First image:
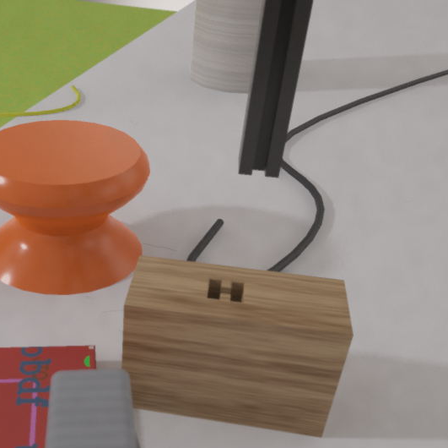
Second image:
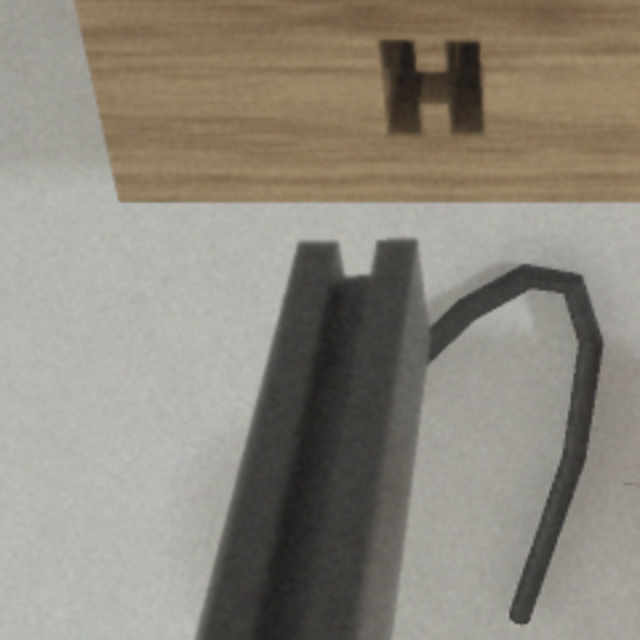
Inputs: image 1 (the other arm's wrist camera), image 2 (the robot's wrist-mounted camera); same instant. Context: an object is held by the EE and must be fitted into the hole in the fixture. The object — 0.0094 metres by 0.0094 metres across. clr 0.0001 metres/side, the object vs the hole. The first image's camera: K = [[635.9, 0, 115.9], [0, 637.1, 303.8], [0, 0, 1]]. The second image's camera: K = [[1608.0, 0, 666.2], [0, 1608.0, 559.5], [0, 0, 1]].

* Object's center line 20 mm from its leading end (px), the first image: (272, 83)
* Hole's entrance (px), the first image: (226, 289)
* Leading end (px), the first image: (257, 167)
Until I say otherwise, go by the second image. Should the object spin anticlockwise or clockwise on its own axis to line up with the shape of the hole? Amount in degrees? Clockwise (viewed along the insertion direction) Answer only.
2° clockwise
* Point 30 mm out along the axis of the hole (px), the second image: (409, 248)
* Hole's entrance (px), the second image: (432, 90)
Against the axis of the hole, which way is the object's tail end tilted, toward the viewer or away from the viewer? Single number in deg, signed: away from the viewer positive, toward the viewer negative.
0
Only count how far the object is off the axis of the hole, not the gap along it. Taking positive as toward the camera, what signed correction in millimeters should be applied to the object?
+1.3 mm
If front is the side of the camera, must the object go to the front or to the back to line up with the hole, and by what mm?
To the front, 1.3 mm.
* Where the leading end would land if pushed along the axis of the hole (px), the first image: (237, 289)
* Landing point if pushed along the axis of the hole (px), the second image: (400, 95)
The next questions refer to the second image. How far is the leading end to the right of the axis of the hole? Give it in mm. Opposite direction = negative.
-2.9
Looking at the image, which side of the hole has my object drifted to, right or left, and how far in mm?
Left, 2.9 mm
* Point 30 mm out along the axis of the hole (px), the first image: (241, 189)
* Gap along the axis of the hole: 35.7 mm
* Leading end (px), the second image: (365, 291)
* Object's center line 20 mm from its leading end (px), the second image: (337, 442)
